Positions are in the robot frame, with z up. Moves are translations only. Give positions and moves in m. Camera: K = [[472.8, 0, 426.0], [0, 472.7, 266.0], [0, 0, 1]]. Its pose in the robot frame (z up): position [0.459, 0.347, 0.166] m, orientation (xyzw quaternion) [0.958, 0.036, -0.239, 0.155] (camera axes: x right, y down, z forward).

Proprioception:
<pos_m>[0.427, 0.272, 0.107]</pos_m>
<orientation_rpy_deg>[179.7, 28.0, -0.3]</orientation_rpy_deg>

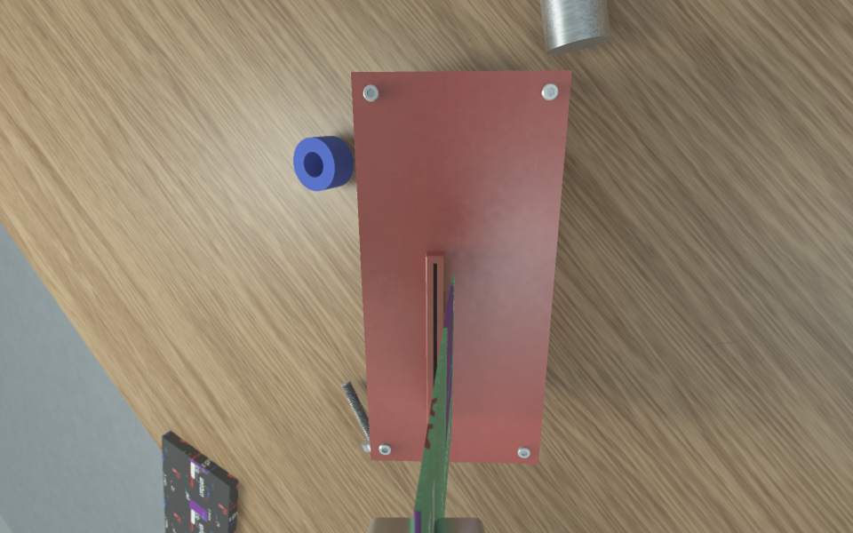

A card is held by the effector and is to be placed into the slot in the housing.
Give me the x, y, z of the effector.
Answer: [0.427, 0.272, 0.107]
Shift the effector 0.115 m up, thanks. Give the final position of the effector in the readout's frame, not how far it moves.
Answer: [0.427, 0.272, 0.222]
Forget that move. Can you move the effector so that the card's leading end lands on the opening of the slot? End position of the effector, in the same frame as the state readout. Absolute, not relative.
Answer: [0.422, 0.275, 0.108]
